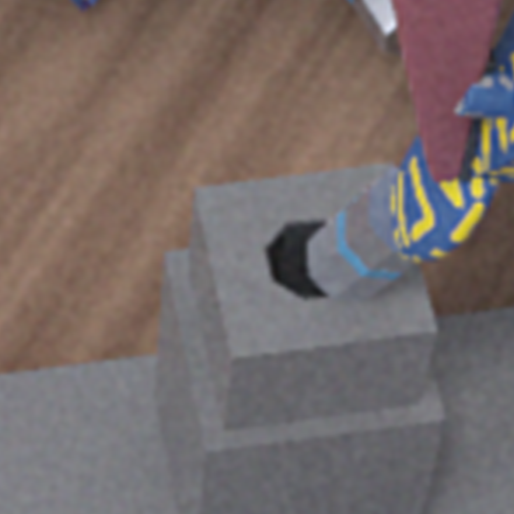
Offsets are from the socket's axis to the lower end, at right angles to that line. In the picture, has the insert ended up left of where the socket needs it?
No
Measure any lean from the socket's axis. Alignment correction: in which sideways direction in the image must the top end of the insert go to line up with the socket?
Left
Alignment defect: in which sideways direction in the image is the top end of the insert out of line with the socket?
Right
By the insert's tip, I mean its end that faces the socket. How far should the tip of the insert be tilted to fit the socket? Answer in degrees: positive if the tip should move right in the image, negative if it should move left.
+19°
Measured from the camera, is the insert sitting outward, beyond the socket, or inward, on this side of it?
Inward
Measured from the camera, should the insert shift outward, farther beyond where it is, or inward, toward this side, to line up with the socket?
Outward
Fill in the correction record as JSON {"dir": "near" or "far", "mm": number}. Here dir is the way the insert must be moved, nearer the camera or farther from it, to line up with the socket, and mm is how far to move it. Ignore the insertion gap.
{"dir": "far", "mm": 1}
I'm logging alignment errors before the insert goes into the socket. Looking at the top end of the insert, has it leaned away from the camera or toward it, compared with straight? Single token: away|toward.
toward
